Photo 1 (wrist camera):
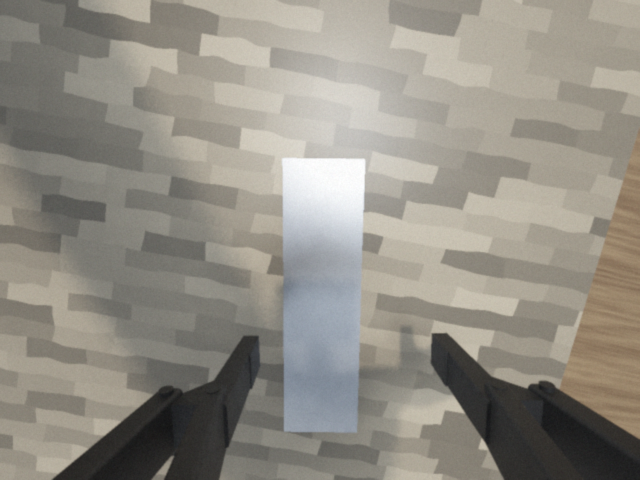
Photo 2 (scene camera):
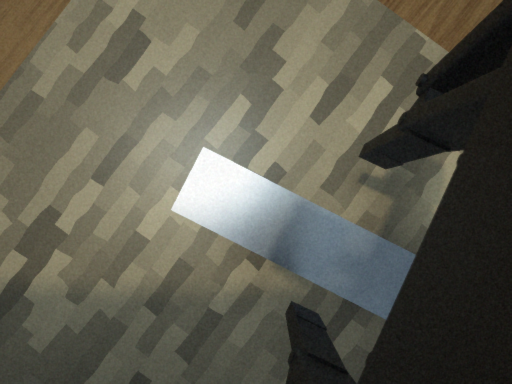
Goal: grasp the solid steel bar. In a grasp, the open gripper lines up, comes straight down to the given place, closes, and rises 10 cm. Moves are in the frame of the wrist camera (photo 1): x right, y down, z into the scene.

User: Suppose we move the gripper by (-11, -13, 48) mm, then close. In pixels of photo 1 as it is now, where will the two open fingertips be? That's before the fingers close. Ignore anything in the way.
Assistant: (255, 302) and (385, 300)

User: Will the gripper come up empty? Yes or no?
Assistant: No
